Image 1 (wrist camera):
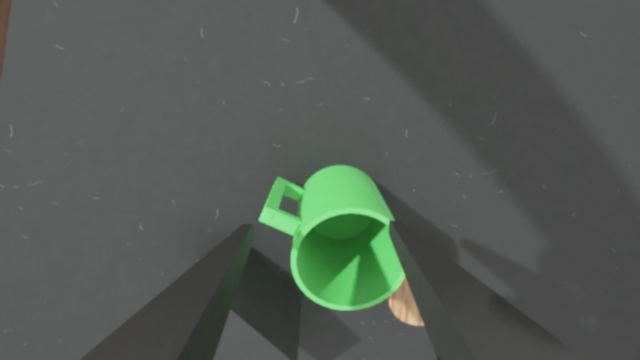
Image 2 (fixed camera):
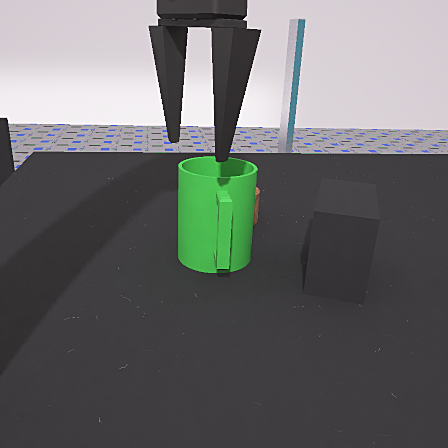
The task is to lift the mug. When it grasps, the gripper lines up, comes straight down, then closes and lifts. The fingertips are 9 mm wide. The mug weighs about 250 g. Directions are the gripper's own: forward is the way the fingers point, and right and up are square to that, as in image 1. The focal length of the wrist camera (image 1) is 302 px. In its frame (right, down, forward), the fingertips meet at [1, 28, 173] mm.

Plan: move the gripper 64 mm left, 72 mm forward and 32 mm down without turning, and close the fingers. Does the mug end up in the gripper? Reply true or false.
false
